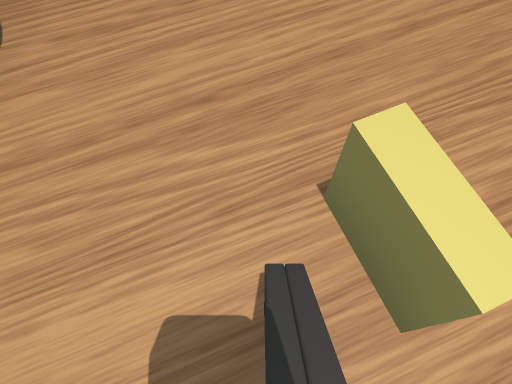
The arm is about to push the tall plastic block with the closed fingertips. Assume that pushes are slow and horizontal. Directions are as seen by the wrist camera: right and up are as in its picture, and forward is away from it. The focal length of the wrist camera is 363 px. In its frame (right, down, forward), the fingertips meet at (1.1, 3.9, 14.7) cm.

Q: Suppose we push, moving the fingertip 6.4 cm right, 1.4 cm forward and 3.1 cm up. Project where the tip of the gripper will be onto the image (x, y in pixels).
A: (425, 211)

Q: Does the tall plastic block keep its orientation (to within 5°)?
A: No.
